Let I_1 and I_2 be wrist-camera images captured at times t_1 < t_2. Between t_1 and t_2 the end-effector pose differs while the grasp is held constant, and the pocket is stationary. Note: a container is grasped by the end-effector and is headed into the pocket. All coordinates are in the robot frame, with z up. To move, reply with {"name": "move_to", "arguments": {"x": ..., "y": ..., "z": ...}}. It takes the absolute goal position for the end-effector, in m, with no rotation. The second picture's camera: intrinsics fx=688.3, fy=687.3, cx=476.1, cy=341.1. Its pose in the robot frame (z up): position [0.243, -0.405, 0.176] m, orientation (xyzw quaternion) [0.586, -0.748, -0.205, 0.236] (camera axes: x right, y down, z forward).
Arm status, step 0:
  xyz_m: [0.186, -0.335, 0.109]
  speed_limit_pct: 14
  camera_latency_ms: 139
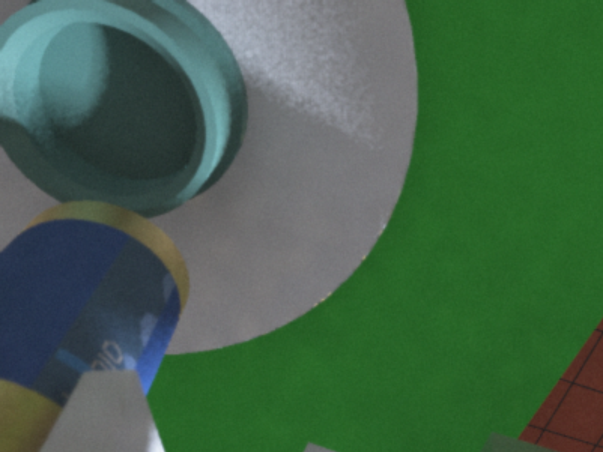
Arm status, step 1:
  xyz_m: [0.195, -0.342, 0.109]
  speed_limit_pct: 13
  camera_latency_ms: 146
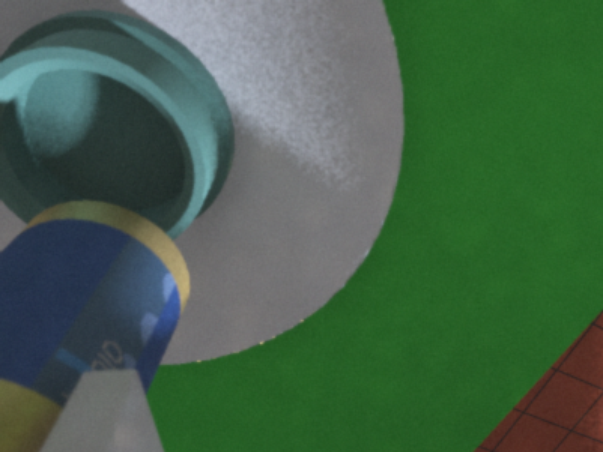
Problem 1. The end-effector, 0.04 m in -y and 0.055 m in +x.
{"name": "move_to", "arguments": {"x": 0.250, "y": -0.382, "z": 0.109}}
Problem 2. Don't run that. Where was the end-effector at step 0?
[0.186, -0.335, 0.109]
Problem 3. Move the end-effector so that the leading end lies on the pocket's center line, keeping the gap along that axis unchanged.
{"name": "move_to", "arguments": {"x": 0.211, "y": -0.345, "z": 0.109}}
